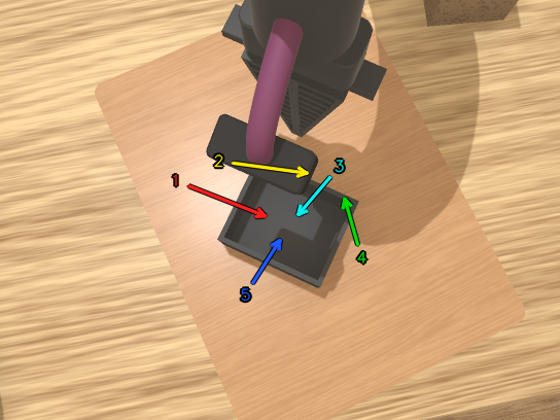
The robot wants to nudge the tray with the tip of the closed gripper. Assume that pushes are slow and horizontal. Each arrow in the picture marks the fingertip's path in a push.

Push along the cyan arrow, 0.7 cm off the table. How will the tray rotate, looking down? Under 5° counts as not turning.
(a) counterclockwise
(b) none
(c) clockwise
b
